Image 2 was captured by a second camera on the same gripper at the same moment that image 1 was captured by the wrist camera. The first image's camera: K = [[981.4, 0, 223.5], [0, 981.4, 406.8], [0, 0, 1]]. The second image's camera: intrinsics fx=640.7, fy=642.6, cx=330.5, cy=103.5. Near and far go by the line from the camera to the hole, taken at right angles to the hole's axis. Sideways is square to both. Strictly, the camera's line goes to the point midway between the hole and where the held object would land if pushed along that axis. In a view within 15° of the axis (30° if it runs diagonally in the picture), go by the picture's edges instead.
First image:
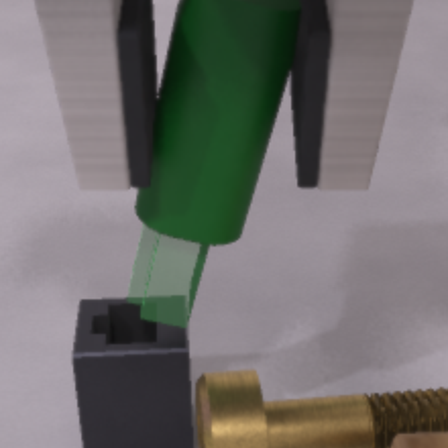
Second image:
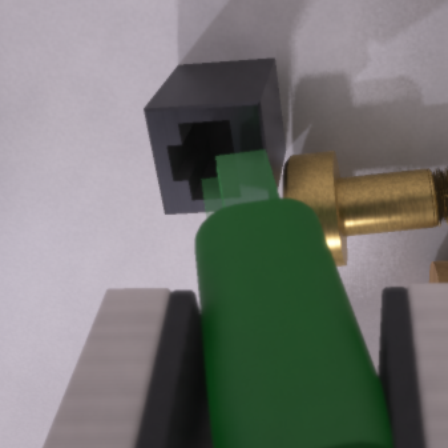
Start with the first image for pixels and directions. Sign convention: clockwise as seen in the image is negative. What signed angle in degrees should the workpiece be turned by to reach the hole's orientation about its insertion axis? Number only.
4

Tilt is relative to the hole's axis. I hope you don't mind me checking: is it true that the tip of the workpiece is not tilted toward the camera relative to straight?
Yes

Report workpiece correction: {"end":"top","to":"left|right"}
{"end":"top","to":"left"}

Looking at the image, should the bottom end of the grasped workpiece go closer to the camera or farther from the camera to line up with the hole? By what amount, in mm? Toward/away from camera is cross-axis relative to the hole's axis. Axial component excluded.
Farther, 2.4 mm

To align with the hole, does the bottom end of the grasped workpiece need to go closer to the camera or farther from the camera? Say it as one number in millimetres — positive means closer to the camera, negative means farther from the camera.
-2.4
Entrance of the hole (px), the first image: x=131, y=322
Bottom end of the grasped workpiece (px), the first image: x=165, y=301
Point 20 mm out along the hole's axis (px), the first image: x=121, y=193
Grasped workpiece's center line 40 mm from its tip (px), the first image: x=236, y=25
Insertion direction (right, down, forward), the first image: [0.02, 0.83, 0.55]
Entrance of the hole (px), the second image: x=210, y=161
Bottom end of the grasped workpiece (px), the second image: x=243, y=187
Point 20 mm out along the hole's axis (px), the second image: x=175, y=239
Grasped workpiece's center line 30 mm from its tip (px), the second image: x=282, y=359
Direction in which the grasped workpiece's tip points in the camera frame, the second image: [-0.24, -0.44, 0.86]
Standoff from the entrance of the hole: 4.4 mm
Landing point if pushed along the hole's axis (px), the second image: x=248, y=173
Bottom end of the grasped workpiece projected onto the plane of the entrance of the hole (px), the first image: x=167, y=328

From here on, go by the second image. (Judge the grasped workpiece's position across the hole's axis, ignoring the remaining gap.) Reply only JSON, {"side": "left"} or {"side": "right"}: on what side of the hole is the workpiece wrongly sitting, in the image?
{"side": "right"}
